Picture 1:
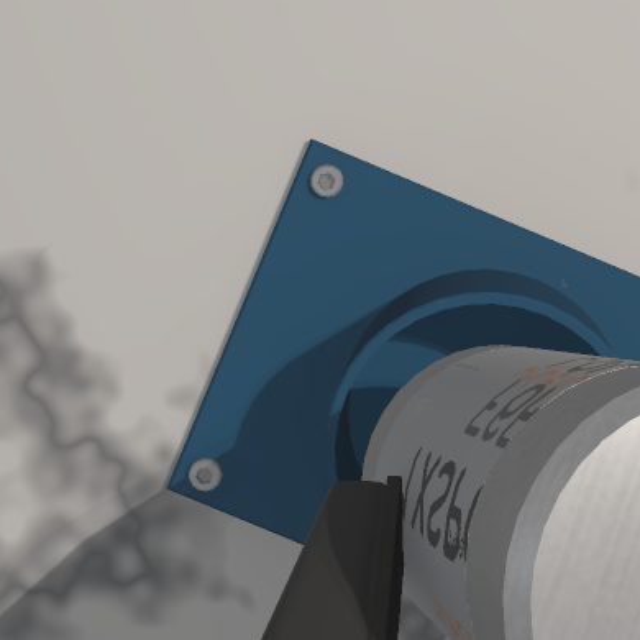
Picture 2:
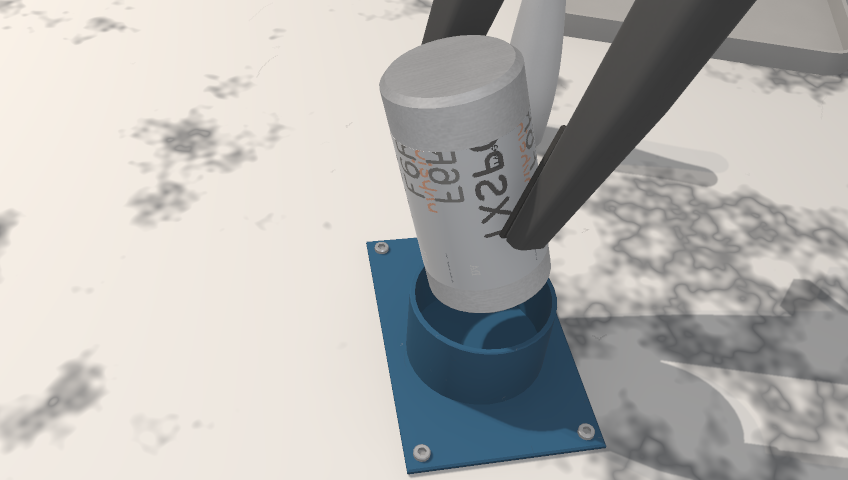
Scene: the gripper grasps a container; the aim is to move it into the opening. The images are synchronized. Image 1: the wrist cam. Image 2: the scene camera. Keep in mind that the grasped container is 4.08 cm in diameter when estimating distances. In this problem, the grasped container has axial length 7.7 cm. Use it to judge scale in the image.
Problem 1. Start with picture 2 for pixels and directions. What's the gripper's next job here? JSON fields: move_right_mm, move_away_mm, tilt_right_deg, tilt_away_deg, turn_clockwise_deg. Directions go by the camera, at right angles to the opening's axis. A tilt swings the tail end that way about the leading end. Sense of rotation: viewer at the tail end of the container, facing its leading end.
{"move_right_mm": -1.0, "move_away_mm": -2.5, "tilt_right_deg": 16, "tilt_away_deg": -5, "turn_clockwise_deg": 0}
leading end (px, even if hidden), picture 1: (494, 482)
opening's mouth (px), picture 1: (486, 453)
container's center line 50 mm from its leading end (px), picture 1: (615, 542)
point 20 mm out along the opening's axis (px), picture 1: (488, 491)
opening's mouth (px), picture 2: (483, 294)
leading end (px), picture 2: (489, 274)
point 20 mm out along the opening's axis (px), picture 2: (490, 252)
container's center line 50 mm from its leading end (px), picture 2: (465, 147)
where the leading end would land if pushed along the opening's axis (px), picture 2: (487, 289)
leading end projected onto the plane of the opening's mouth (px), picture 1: (493, 469)
